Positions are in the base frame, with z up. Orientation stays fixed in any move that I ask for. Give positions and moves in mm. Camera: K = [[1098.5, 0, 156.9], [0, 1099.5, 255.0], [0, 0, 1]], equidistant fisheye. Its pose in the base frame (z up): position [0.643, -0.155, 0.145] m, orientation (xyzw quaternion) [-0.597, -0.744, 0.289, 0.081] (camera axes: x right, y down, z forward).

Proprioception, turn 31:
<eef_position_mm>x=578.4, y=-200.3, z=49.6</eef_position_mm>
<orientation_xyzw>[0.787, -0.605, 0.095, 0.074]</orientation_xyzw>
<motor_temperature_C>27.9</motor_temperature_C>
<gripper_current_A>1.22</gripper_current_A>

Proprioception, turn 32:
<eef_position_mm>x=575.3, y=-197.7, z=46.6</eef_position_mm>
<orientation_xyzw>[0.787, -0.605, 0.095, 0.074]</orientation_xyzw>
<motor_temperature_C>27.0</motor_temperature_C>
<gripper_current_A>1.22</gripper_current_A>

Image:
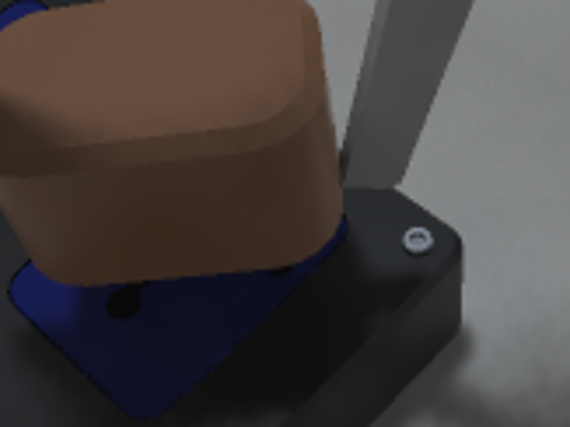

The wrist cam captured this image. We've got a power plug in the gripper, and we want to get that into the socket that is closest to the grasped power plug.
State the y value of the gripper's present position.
-197.7
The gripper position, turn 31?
x=578.4, y=-200.3, z=49.6
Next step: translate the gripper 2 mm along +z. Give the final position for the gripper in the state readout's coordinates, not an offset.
x=575.3, y=-197.7, z=48.6
